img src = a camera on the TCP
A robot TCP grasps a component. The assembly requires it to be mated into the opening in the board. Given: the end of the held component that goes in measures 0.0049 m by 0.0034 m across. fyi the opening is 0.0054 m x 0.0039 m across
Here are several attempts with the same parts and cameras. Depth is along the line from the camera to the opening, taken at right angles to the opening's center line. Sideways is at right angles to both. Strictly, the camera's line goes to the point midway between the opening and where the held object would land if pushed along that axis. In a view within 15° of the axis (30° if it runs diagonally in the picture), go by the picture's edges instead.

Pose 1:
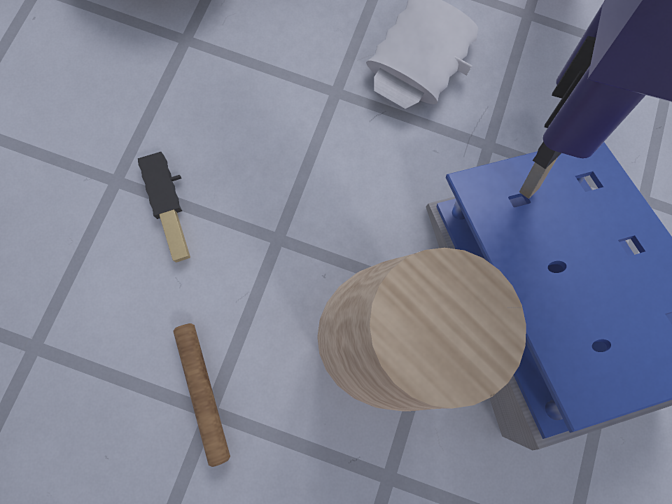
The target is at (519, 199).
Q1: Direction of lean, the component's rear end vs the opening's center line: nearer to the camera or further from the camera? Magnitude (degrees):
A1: 2 deg nearer
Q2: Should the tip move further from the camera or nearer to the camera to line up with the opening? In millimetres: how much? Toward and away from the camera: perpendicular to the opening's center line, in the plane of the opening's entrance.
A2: 3 mm nearer
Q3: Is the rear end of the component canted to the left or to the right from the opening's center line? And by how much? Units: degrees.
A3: 2 deg left
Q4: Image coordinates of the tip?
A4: (528, 190)
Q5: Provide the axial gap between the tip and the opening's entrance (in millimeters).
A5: 2

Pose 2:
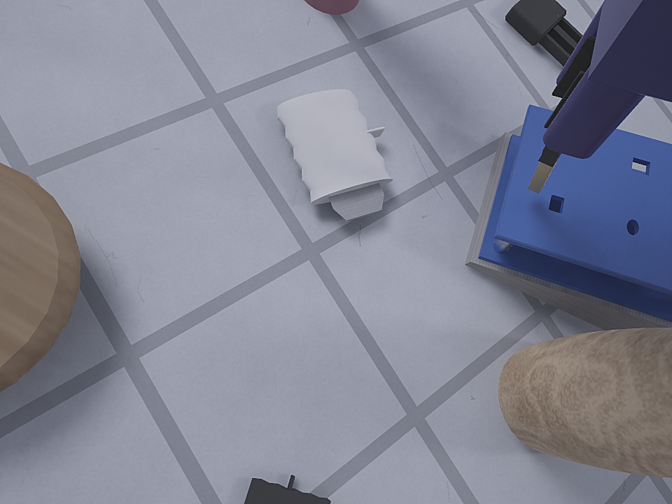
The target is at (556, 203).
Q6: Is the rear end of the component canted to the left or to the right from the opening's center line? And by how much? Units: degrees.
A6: 7 deg left
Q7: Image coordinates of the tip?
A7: (537, 185)
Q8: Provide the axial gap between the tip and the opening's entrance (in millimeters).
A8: 7

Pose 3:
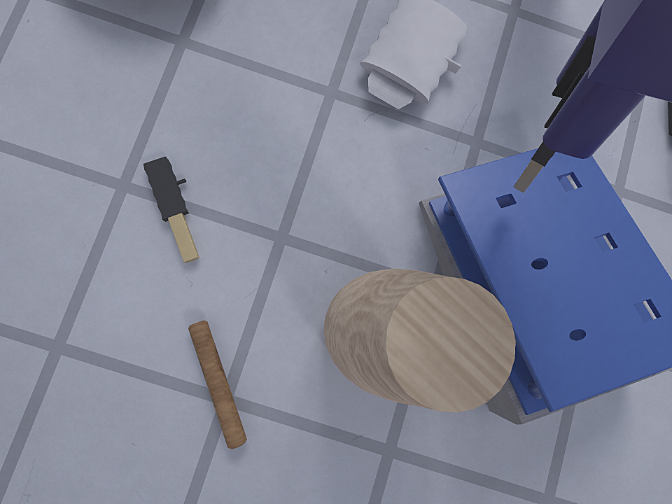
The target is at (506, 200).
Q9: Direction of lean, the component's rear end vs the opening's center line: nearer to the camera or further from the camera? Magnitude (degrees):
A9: 1 deg nearer
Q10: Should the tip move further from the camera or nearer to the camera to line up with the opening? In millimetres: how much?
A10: 1 mm further
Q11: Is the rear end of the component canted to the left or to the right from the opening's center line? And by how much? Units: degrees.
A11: 0 deg
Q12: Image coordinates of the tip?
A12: (522, 184)
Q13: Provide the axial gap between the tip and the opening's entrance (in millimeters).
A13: 12

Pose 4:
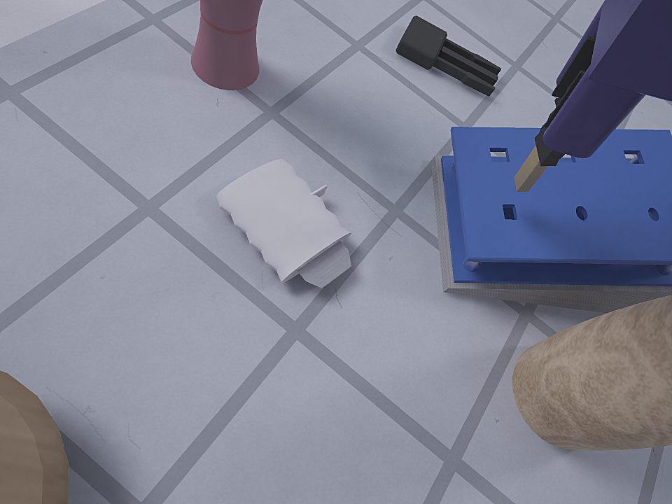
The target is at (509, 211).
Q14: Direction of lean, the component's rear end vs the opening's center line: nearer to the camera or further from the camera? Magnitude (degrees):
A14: 4 deg nearer
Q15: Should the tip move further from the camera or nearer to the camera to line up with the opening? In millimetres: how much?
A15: 1 mm nearer
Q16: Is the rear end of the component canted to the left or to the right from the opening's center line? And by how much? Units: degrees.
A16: 2 deg right
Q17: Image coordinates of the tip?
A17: (521, 184)
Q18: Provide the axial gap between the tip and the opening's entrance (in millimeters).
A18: 12

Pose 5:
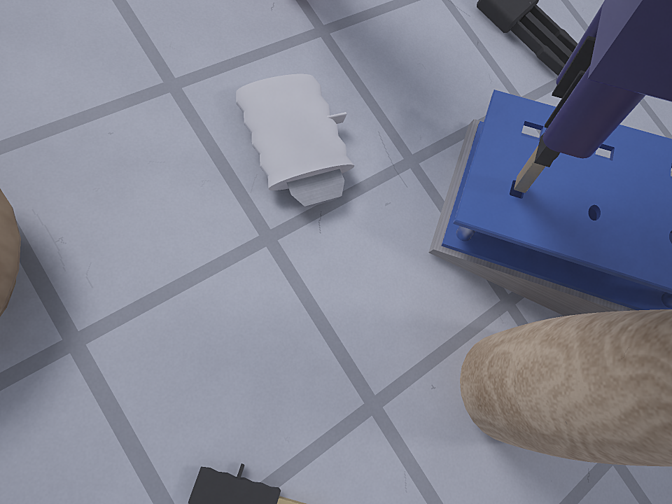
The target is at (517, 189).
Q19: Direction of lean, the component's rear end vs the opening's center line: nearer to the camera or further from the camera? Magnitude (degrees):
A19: 0 deg
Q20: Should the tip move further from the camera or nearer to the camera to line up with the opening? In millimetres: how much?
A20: 0 mm
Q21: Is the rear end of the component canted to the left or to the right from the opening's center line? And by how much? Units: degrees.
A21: 0 deg
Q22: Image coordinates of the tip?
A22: (521, 184)
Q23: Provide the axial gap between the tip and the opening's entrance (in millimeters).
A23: 3

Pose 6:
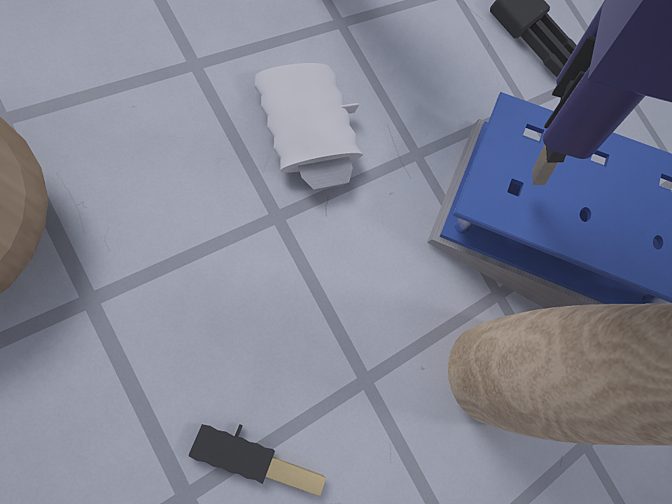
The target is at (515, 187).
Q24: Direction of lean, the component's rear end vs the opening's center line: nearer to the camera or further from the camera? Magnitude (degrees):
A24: 10 deg nearer
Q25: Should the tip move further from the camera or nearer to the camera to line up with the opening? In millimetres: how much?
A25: 0 mm
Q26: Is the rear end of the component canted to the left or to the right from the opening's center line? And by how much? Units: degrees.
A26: 7 deg left
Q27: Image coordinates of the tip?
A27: (538, 177)
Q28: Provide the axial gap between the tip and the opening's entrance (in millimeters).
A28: 10

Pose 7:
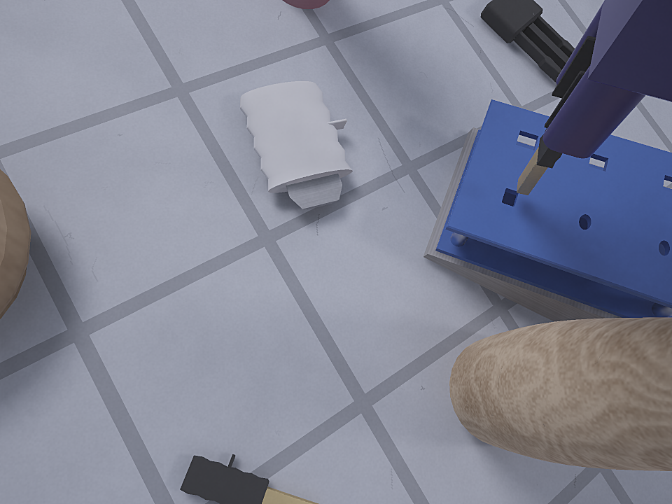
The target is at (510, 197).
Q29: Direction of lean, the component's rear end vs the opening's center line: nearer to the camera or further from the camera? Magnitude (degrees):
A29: 1 deg further
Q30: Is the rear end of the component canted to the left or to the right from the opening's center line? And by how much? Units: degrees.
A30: 1 deg left
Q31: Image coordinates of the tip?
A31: (523, 187)
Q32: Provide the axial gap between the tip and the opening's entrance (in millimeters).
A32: 6

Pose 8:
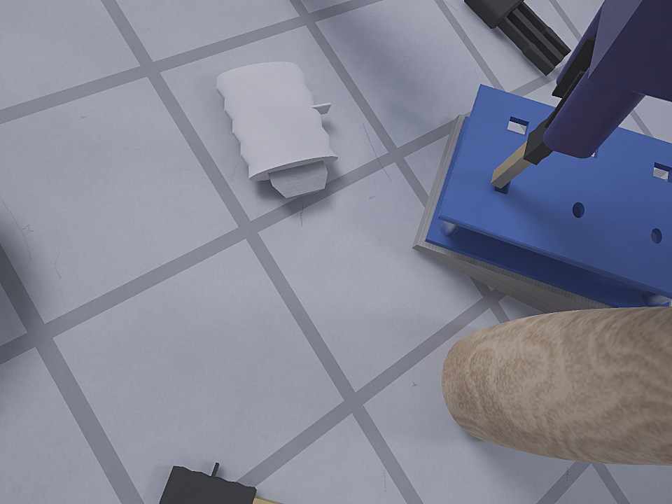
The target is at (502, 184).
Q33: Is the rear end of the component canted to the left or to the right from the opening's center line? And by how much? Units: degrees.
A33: 10 deg right
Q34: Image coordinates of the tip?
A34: (497, 179)
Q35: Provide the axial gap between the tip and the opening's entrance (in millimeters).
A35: 2
